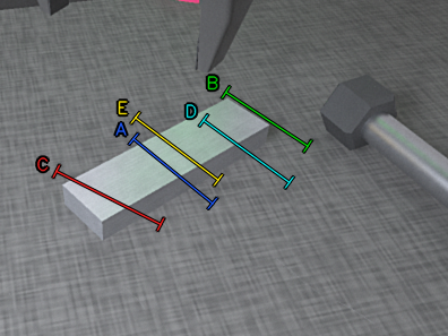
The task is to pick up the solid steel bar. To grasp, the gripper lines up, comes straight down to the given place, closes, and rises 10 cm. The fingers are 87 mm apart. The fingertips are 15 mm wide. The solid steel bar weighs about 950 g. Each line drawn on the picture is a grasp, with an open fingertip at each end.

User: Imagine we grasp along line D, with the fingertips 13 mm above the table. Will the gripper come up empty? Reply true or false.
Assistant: true
